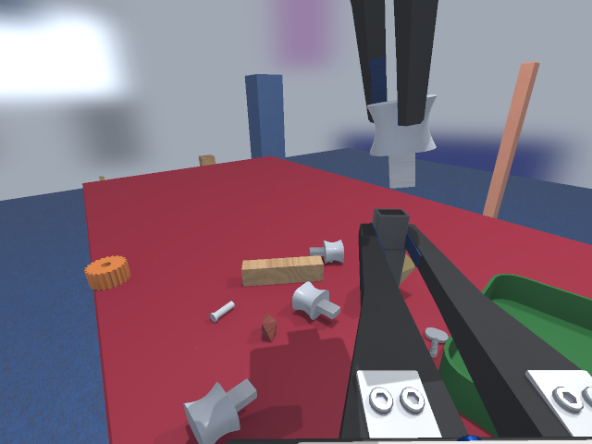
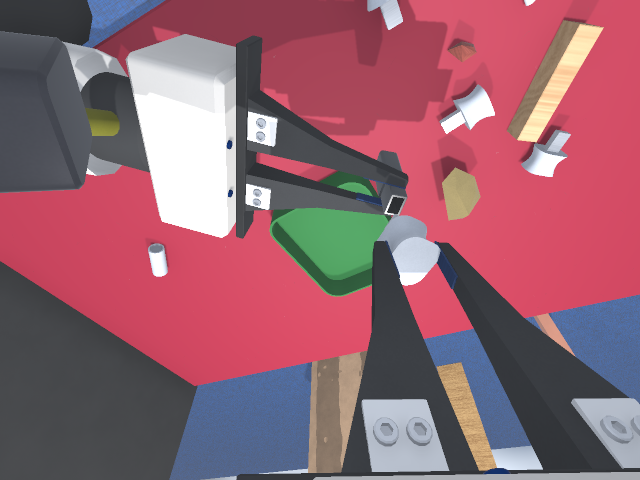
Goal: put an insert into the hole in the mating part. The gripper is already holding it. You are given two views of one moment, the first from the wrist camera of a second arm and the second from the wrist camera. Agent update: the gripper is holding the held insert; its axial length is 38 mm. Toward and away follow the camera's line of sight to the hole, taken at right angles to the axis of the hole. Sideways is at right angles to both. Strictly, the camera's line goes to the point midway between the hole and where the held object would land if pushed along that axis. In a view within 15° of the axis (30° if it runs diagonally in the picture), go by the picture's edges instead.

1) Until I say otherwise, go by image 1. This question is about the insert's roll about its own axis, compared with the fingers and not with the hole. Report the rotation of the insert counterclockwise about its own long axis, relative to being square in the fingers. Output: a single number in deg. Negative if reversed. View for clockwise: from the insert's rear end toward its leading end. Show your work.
Across its leading end, its midline runs from [390, 186] to [414, 184]
Square in the fingers, that would run from [391, 187] to [412, 183]
So it's rolled about 24° clockwise
Answer: -24

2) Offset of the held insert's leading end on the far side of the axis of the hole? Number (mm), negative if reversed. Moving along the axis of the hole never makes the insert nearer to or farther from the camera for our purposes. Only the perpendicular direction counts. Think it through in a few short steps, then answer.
Image 1: leading end at [402, 185], hole at [391, 212]
Image 2: leading end at [393, 222], hole at [395, 205]
Let g be the gap along the axis, d the offset away from image 1's camera, and s the offset to the right in image 1
s ≈ 2.8 mm
In image 1 it looks 13.3 mm out along the axis: 0.94 g + 0.35 d = 13.3
In image 2 it looks -3.4 mm across the axis (right is positive): 0.62 d - 0.79 s = -3.4
Solving: g = 14.9 mm, d = -1.9 mm
Answer: -1.9

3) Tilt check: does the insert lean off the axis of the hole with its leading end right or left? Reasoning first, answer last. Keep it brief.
Leading end at [402, 185]
20 mm back along its center line: [401, 143]
If it were straight, that would be at [409, 143]
The difference has a component of 8.2 px left
At about 2.33 px/mm, that's 8.2 / 2.33 = 3.5 mm
Its rear end leans asin(3.5 / 20) = 10° that way, so its leading end points right
Answer: Right

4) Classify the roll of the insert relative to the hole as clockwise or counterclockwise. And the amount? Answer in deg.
Clockwise, 15°

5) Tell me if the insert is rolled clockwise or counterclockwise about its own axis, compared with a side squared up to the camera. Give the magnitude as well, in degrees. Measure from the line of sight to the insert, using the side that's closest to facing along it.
Counterclockwise, 4°
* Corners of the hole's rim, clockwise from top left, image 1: [377, 209], [401, 209], [406, 215], [381, 214]
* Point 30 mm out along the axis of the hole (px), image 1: [401, 152]
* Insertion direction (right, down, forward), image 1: [-0.02, 0.91, 0.40]
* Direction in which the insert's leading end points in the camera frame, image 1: [0.16, 0.91, 0.38]
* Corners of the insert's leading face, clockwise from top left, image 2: [394, 213], [402, 217], [392, 231], [384, 228]
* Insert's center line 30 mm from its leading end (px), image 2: [406, 252]
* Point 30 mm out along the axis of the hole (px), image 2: [403, 238]
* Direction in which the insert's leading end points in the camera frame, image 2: [-0.03, -0.55, 0.83]
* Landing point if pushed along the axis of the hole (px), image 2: [390, 207]
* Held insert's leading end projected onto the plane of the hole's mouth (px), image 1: [397, 214]
